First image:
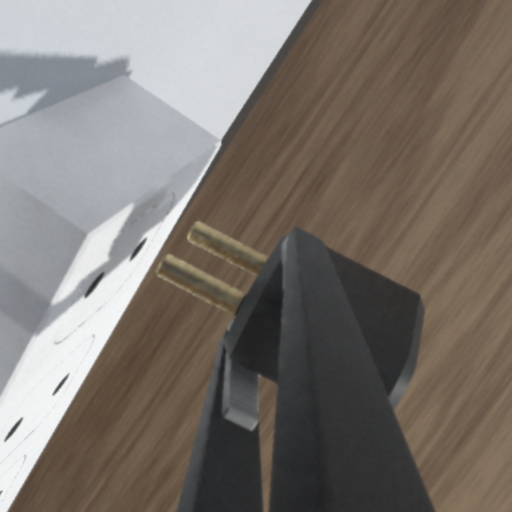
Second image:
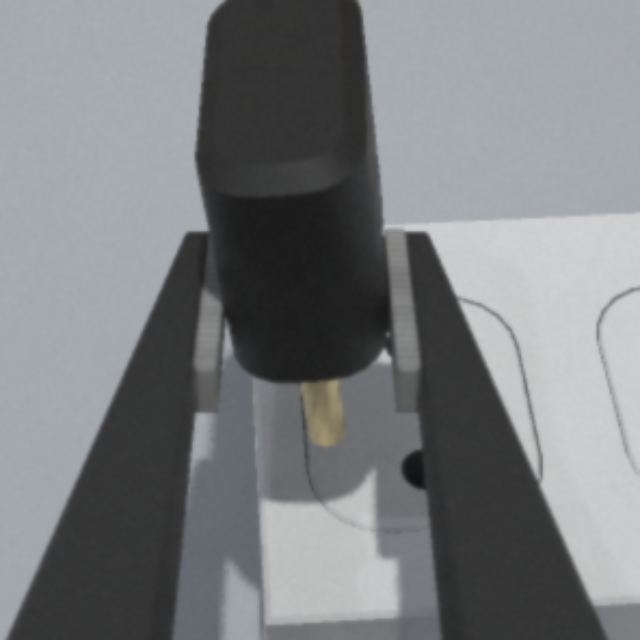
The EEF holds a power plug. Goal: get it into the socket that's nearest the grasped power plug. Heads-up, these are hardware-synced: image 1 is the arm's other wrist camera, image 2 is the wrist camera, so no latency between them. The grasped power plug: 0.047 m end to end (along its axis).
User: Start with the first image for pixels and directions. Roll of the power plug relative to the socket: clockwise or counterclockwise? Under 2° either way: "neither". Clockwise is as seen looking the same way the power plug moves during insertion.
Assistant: Clockwise
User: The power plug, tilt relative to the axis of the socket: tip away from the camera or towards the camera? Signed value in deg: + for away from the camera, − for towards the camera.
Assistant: -1
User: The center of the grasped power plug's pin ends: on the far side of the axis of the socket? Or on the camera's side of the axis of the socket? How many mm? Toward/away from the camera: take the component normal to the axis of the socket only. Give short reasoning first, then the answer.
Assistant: The first image: tip at (176, 245), socket at (117, 266)
The second image: tip at (326, 373), socket at (416, 405)
Let g be the gap along the axis, d the offset away from the first image's camera, and s the offset downward in the first image
s ≈ -9.5 mm
In the first image it looks 6.7 mm out along the axis: 0.98 g + 0.17 d = 6.7
In the second image it looks 2.9 mm out along the axis: 0.61 g + 0.74 d - 0.29 s = 2.9
Solving: g = 7.9 mm, d = -6.3 mm
Answer: Camera's side, 6.3 mm
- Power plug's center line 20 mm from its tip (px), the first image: (272, 295)
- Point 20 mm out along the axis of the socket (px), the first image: (202, 326)
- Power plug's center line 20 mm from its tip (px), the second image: (308, 254)
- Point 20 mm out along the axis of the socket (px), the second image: (424, 301)
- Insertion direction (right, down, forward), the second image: [0.00, 0.75, 0.66]
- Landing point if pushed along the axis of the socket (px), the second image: (326, 412)
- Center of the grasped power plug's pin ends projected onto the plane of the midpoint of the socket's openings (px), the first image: (142, 221)
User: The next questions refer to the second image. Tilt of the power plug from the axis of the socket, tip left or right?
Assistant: Right
